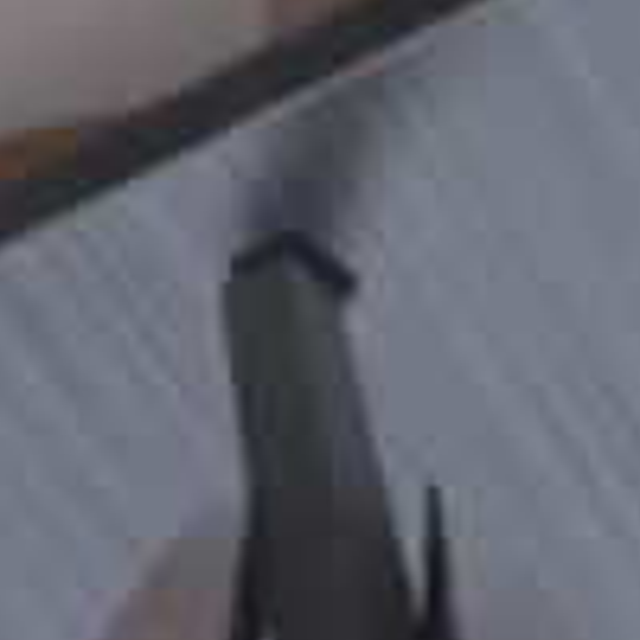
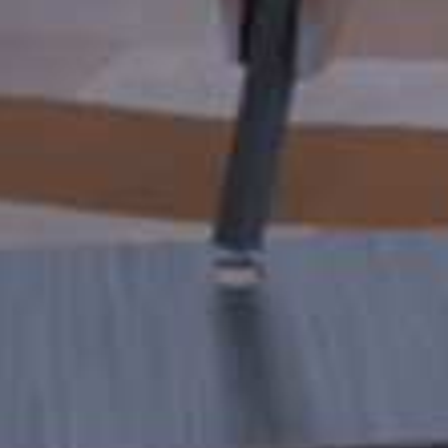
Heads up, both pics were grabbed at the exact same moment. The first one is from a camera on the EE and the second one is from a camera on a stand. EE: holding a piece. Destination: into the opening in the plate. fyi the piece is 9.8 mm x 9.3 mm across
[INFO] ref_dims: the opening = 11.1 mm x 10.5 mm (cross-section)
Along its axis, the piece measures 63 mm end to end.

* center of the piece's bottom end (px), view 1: (275, 311)
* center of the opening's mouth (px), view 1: (289, 291)
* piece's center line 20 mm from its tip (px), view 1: (297, 426)
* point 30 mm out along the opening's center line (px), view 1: (260, 496)
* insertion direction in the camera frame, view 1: [0.05, -0.48, 0.88]
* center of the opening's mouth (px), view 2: (236, 271)
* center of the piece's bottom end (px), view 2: (235, 242)
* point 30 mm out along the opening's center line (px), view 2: (236, 132)
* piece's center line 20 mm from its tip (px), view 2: (254, 151)
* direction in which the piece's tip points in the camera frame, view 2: [-0.19, 0.91, 0.36]
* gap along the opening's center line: 6 mm
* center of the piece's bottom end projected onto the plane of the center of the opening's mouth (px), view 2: (235, 268)
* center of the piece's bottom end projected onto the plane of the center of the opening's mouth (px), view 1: (280, 278)
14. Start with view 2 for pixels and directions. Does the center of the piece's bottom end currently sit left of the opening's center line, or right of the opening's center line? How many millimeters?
0 mm
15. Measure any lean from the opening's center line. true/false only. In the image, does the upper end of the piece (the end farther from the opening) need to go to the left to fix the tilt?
true
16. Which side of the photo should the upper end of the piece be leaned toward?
The left.
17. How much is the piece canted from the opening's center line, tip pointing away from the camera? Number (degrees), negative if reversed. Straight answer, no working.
-1
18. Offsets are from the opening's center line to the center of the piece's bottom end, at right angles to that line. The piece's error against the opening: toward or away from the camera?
Away
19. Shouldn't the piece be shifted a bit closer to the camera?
Yes
